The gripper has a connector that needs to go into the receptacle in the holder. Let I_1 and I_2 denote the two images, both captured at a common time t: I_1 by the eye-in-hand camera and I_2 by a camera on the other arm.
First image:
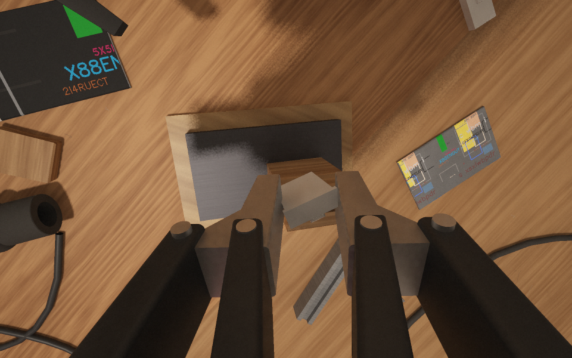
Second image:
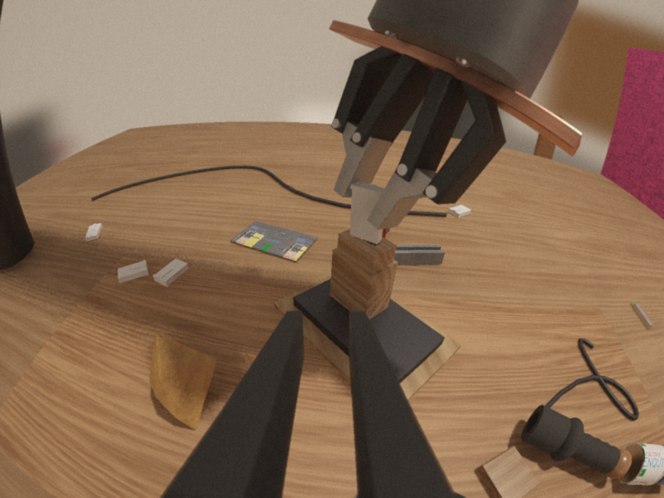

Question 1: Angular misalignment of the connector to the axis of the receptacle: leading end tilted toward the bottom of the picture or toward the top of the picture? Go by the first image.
Down
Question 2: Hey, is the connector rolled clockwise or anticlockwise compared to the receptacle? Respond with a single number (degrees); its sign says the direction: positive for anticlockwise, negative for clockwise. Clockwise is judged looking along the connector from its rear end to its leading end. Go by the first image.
18
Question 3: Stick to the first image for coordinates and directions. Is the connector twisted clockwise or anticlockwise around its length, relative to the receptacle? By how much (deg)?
Anticlockwise, 18 deg
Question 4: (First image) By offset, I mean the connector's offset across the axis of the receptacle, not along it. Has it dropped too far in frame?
No
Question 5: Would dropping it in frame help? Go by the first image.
Yes
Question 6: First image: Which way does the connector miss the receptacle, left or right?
left
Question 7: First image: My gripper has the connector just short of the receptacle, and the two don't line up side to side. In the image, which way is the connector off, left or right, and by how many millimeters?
Left, 13 mm
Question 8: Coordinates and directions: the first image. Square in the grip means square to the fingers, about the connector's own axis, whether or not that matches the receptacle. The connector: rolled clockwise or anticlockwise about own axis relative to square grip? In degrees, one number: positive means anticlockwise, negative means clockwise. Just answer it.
20
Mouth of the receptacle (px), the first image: (318, 208)
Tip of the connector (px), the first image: (295, 185)
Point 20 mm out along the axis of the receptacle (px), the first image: (333, 227)
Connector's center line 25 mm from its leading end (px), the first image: (311, 205)
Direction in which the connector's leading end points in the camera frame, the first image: [-0.17, -0.21, 0.96]
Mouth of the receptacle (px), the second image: (367, 238)
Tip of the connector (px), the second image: (365, 237)
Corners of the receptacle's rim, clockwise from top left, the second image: (354, 234), (360, 231), (380, 243), (374, 246)
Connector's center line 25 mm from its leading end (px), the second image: (369, 192)
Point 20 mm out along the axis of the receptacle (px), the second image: (371, 207)
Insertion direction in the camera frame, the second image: [-0.06, 0.83, 0.55]
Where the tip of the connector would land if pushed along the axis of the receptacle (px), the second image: (362, 258)
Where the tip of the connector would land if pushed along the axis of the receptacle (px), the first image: (289, 176)
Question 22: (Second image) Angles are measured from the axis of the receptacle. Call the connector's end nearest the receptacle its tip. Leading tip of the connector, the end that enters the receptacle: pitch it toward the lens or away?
Toward the lens
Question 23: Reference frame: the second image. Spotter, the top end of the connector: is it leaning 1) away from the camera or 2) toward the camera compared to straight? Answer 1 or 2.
2
